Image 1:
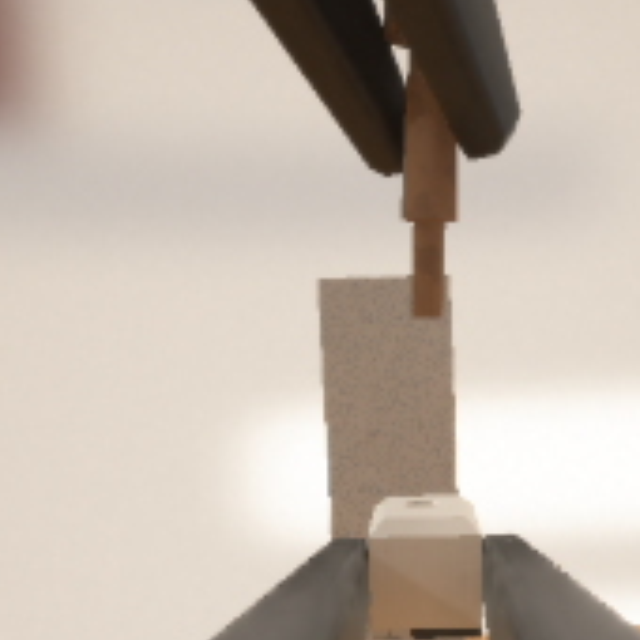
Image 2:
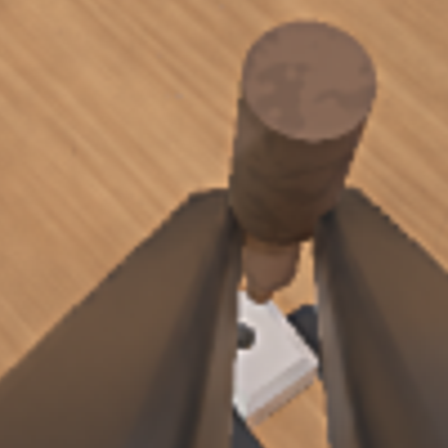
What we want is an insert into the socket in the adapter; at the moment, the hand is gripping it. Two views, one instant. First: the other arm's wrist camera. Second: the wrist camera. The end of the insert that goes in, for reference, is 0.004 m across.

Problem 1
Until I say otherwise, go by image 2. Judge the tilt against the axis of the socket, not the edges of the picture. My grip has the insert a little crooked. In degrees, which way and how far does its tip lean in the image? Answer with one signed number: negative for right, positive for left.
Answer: 3°

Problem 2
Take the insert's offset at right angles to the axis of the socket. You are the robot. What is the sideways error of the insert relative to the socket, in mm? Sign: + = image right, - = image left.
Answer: +2.4 mm

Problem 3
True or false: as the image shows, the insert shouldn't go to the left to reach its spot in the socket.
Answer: False

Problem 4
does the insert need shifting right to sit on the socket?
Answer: no
